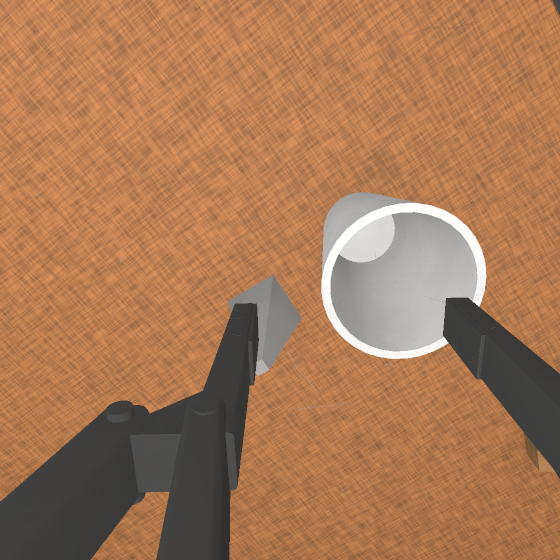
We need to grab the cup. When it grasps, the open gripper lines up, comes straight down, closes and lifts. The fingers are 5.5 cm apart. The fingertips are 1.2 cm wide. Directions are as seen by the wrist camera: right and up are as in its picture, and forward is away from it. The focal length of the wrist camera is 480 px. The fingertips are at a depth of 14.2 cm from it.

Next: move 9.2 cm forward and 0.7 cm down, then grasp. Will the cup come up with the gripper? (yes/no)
no
